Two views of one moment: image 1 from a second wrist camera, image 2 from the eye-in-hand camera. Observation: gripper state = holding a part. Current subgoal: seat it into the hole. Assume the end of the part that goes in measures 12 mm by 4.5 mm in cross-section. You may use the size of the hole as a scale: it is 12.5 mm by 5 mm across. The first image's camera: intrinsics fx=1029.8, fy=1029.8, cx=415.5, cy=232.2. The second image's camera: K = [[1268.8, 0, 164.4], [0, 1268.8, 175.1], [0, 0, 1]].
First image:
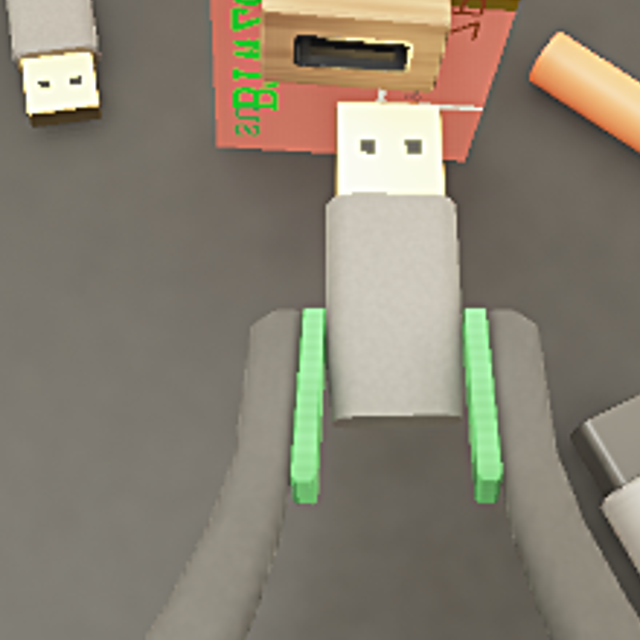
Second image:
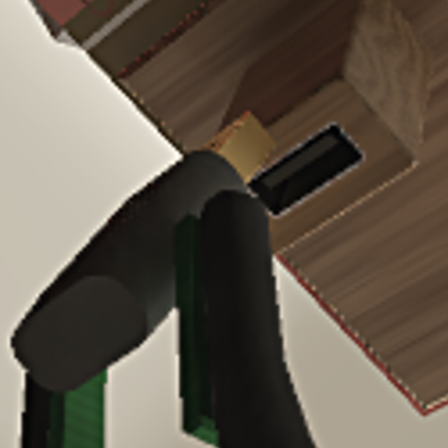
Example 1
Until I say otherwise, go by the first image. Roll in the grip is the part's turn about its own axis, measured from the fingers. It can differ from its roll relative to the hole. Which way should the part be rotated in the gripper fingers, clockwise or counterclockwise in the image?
Counterclockwise

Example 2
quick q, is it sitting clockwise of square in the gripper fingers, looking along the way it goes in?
yes

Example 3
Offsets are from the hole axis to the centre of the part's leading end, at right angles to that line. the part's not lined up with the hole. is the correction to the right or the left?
to the left

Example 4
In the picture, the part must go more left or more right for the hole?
More left

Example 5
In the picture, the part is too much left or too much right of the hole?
Too much right

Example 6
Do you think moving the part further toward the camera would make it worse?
No

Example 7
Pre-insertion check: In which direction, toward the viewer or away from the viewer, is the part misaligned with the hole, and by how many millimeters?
Away from the viewer, 8 mm

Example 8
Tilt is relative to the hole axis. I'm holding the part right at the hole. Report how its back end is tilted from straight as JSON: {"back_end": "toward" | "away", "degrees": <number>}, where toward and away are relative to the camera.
{"back_end": "away", "degrees": 8}

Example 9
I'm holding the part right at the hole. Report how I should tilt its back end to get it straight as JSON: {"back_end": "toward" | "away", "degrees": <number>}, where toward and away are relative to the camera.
{"back_end": "toward", "degrees": 8}

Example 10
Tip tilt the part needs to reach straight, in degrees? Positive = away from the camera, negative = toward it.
+8°
